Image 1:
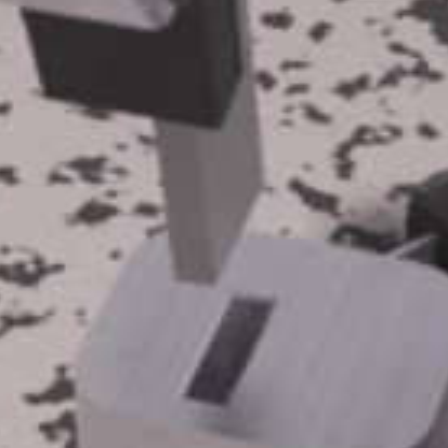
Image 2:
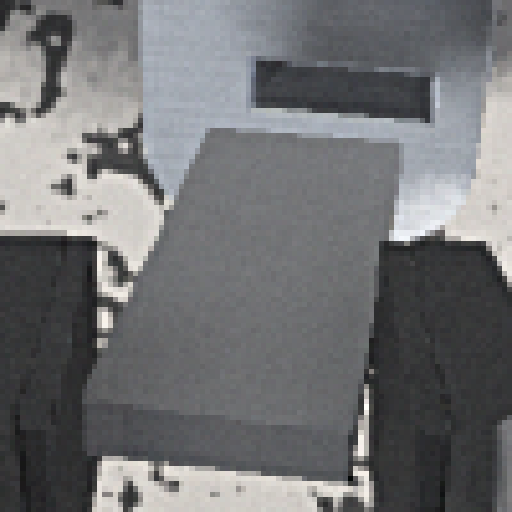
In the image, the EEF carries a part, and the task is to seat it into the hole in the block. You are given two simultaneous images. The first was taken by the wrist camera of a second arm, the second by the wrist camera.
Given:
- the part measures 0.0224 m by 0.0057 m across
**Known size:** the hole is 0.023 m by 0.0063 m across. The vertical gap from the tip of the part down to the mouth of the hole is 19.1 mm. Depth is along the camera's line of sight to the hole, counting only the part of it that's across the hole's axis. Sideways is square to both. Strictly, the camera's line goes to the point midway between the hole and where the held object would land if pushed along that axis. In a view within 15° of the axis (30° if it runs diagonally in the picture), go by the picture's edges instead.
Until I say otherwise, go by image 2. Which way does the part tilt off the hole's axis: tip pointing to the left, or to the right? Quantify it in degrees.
Left, 4°
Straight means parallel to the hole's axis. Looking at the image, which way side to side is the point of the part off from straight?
Left
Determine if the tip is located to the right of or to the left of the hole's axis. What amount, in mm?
Left, 0.7 mm
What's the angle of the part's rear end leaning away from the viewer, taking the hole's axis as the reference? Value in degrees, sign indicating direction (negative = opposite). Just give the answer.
+3
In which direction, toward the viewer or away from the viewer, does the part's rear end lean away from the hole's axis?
Away
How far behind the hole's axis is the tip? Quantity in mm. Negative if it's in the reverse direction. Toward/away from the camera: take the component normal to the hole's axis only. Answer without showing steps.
+1.8
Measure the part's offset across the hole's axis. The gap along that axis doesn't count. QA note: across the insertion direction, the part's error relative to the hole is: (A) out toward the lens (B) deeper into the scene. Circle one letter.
B
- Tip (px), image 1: (221, 232)
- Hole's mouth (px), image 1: (228, 346)
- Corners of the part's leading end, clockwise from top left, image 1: (226, 179), (265, 184), (215, 287), (174, 282)
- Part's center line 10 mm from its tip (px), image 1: (214, 173)
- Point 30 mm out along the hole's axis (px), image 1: (228, 173)
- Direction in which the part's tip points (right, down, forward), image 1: [0.07, 0.71, 0.70]
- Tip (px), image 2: (304, 156)
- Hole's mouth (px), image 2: (341, 92)
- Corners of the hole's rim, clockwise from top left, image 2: (253, 61), (433, 76), (429, 124), (252, 107)
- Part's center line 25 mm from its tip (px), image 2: (270, 265)
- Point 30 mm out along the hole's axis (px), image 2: (298, 181)
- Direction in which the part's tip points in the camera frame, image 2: [0.17, -0.50, 0.85]
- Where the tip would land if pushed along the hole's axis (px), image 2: (330, 102)
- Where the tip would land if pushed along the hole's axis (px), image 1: (221, 339)
